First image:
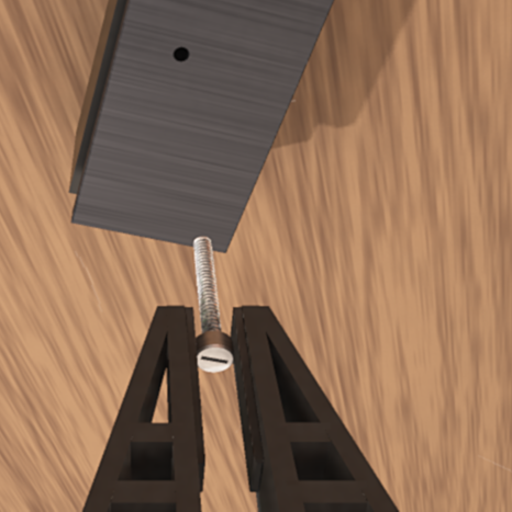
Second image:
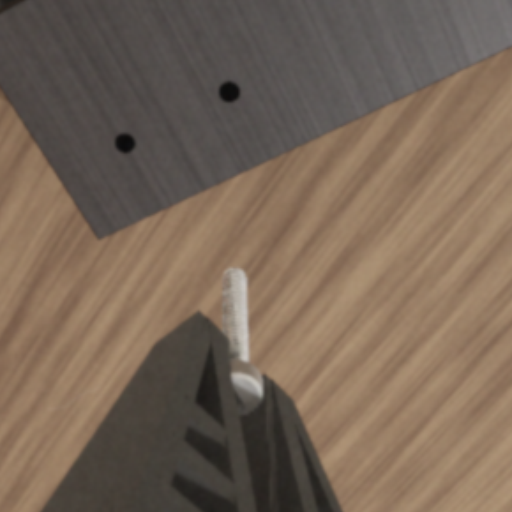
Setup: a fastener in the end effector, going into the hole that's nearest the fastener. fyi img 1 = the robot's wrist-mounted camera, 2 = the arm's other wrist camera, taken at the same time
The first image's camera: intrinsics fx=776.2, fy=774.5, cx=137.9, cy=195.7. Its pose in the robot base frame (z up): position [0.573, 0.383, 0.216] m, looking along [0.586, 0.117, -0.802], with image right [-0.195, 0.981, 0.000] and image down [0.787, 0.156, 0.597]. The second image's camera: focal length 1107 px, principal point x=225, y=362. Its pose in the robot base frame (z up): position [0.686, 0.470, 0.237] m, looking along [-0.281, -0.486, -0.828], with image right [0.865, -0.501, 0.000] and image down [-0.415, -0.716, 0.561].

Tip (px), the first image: x=202, y=242
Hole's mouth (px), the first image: x=181, y=54
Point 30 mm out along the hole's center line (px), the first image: x=187, y=120
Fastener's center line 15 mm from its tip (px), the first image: x=209, y=306
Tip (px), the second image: x=234, y=277
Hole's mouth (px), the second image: x=229, y=92
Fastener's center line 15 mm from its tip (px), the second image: x=235, y=342
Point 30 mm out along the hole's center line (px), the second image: x=229, y=162
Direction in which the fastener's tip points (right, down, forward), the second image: [0.00, -0.56, 0.83]
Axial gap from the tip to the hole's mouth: 67.5 mm
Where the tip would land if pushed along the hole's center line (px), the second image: x=231, y=86
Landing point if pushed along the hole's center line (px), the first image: x=183, y=58
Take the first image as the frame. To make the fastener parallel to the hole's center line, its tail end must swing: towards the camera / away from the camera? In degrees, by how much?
0.0°
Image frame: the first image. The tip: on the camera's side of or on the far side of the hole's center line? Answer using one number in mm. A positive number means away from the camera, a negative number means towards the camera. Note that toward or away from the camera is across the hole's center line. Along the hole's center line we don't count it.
1.1
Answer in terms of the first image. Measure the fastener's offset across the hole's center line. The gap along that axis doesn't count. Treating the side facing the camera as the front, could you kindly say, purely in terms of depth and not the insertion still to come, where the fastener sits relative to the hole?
Behind it
